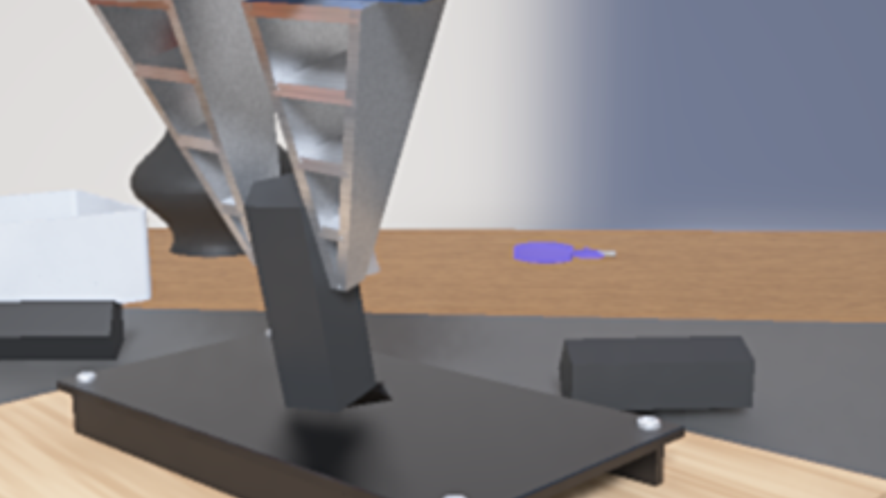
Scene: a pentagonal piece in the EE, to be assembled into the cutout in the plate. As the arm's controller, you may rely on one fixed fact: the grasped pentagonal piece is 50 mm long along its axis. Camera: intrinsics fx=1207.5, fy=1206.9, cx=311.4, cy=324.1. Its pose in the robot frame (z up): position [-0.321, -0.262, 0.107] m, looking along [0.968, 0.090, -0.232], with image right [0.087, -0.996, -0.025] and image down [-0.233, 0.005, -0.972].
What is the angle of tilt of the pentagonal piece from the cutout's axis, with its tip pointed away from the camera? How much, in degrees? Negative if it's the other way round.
15
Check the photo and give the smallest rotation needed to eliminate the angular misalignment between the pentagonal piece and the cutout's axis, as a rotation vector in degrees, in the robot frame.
[7, 15, 0]
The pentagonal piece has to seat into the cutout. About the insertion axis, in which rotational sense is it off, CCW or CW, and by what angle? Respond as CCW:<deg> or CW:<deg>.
CCW:21
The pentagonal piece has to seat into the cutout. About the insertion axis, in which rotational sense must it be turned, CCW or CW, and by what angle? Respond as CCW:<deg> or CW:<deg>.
CW:21
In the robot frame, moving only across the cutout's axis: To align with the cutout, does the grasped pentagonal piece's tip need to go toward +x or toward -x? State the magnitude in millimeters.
+x, 8 mm
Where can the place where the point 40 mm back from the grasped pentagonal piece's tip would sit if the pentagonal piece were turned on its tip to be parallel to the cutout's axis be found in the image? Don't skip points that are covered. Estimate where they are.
[323, 215]
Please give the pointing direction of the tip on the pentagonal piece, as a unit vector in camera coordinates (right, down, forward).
[0.17, 0.87, 0.46]
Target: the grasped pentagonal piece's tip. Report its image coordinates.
[327, 388]
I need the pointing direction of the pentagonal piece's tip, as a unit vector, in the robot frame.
[0.26, -0.12, -0.96]
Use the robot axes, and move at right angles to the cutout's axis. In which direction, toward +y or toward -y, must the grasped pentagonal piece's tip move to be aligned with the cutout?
-y
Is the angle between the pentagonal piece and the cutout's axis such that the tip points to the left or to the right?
right
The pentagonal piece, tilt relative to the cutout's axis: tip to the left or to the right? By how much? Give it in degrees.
right, 8 degrees
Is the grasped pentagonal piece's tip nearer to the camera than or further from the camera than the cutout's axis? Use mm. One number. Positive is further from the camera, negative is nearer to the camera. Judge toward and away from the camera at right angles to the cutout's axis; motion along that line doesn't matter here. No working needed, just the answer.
-7
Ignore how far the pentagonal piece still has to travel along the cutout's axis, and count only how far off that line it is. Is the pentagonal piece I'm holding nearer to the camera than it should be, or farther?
It's nearer than it should be.
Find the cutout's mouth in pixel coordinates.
[345, 393]
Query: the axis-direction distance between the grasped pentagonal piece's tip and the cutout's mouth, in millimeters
4 mm
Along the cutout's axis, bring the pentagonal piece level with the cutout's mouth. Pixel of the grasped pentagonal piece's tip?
[328, 403]
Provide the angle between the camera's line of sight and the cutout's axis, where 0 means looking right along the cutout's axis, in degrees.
73 degrees
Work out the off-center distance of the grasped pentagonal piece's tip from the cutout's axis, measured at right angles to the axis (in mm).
9 mm
